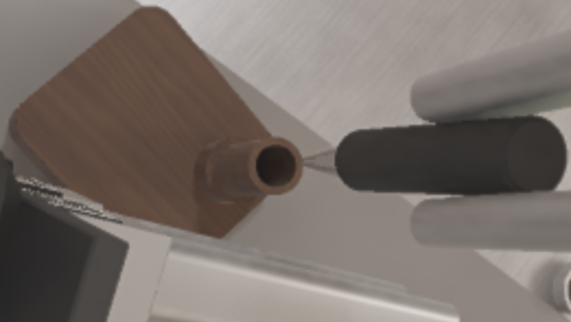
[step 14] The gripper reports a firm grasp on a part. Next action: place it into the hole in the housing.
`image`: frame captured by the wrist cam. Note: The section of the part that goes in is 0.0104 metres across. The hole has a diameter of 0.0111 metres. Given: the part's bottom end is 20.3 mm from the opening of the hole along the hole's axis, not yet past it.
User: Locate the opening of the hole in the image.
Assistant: (276, 165)
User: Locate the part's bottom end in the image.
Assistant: (303, 161)
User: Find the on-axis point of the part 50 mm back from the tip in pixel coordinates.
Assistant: (397, 159)
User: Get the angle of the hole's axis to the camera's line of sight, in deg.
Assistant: 19°
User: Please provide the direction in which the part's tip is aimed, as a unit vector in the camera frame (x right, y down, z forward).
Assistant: [-0.43, -0.05, 0.90]
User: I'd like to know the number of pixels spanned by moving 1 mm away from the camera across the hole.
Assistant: 3.7
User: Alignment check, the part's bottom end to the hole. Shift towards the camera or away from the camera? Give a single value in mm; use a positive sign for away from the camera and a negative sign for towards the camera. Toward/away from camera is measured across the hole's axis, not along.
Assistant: 0
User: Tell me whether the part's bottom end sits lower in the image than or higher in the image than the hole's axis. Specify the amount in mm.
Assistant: 0 mm
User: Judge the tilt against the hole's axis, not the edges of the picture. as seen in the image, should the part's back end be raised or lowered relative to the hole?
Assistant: it should be raised.
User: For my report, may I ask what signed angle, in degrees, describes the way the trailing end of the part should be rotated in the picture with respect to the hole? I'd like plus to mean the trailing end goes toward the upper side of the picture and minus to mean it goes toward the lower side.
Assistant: +2°
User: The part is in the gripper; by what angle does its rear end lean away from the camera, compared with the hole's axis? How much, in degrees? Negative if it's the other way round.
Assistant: 1
